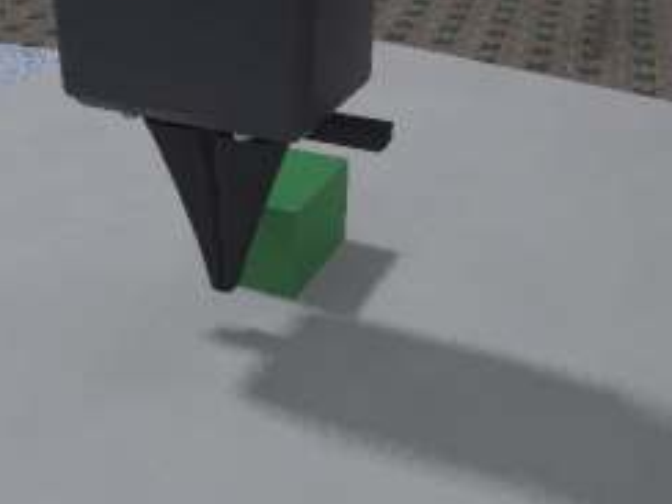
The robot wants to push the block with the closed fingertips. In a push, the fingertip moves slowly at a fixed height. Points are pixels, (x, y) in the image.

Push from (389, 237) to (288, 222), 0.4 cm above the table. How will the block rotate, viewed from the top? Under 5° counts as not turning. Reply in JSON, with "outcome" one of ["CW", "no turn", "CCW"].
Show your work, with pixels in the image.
In the image, it goes mostly left.
The center of mass is at (288, 219). Projected to the push's height, it's at (287, 250).
The push's line passes above the center of mass.
Pushing left, above the center of mass, turns it counterclockwise.
Answer: {"outcome": "CCW"}
